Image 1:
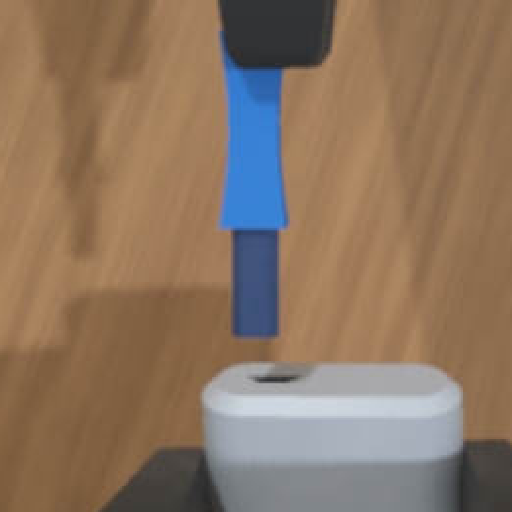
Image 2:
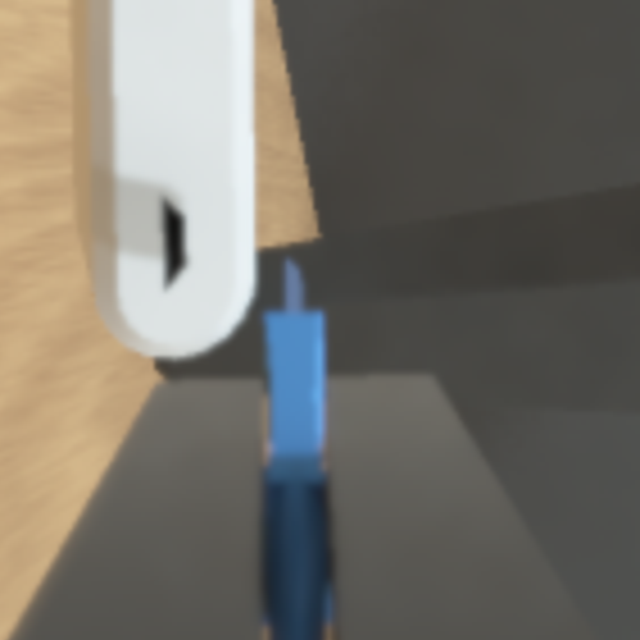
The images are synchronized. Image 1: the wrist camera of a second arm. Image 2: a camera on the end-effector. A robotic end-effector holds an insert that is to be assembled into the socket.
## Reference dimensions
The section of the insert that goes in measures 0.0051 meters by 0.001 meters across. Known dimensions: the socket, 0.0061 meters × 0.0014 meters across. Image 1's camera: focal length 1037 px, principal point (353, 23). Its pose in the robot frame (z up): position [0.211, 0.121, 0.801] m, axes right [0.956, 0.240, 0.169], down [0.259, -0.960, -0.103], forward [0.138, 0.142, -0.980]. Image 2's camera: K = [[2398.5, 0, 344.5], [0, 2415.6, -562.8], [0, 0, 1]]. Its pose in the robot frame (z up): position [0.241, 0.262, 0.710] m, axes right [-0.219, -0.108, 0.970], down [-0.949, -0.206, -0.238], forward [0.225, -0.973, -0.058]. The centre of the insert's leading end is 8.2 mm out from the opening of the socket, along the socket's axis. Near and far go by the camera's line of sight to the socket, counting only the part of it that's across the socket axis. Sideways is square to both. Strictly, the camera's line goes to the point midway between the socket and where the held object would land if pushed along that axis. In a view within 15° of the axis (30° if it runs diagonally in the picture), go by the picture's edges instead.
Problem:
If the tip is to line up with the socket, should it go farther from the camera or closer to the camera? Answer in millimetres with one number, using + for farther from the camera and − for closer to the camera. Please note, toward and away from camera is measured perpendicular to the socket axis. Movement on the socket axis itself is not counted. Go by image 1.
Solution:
6
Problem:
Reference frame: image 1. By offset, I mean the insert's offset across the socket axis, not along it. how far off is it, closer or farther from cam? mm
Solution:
closer, 6 mm
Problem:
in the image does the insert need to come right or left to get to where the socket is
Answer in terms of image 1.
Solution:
right
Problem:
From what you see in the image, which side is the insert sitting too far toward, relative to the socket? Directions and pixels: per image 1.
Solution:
The left
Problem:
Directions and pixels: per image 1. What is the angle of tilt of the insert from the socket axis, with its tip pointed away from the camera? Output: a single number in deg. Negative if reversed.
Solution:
-9.6
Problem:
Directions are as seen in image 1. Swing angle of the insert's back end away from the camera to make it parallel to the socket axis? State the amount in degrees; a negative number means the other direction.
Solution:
-9.6
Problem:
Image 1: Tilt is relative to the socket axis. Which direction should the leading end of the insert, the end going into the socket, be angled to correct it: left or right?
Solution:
right
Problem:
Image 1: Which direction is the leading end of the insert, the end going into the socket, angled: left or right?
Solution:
left
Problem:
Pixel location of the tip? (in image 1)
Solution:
(254, 337)
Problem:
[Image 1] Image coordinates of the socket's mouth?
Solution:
(273, 378)
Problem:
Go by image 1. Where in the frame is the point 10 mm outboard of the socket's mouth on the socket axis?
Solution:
(270, 297)
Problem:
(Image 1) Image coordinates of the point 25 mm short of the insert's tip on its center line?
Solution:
(254, 107)
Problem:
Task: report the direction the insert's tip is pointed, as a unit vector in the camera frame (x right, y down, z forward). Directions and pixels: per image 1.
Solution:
[0.01, 1.00, -0.03]
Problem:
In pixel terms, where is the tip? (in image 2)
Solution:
(293, 294)
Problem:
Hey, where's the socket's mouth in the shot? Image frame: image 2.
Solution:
(174, 243)
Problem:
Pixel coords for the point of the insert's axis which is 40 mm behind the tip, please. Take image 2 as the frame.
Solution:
(297, 622)
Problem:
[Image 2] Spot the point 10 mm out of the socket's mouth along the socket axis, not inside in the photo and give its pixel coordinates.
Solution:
(195, 301)
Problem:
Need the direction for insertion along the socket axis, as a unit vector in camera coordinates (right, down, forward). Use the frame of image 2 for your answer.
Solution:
[-0.20, -0.03, 0.98]
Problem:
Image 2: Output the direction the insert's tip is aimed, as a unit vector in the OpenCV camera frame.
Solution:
[-0.03, -0.03, 1.00]
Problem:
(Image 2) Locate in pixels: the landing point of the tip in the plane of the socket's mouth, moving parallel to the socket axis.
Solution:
(271, 248)
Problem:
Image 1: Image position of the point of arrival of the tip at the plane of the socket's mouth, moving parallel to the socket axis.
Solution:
(257, 407)
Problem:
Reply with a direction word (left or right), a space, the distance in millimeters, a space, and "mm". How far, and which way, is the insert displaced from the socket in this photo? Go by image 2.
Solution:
right 6 mm
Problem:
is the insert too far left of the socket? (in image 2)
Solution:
no
